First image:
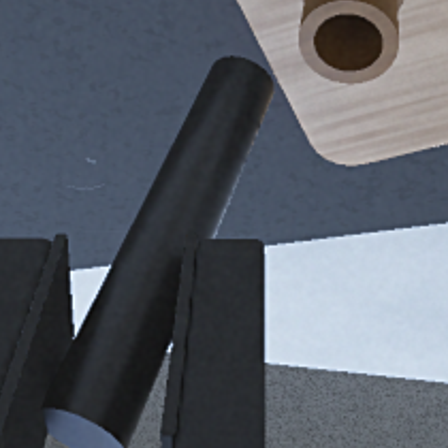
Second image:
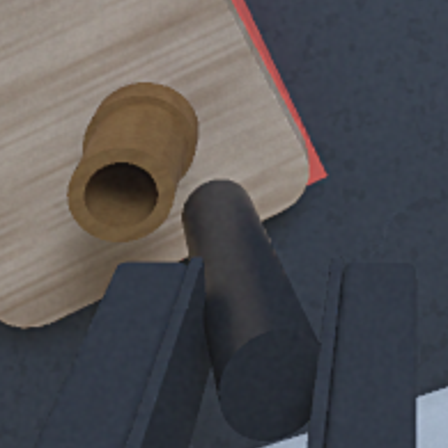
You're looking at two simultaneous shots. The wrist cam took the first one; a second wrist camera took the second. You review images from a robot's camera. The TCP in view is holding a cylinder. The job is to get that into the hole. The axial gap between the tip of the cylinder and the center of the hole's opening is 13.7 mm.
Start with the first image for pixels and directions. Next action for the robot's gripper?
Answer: Swing the cylinder's tail end 9° right and 12° closer to the camera, pivoting on its leading end. Shift the cylinder 0.0206 m right and 0.0041 m closer to the camera. Then guide it straight in.
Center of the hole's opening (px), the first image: [348, 43]
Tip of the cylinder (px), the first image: [242, 80]
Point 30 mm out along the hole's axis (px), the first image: [341, 136]
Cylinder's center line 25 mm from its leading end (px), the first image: [196, 180]
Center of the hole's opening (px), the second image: [121, 195]
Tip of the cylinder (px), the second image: [217, 213]
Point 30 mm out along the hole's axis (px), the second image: [89, 278]
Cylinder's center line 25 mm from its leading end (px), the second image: [232, 259]
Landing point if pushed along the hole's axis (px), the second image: [222, 180]
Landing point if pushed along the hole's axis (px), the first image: [252, 42]
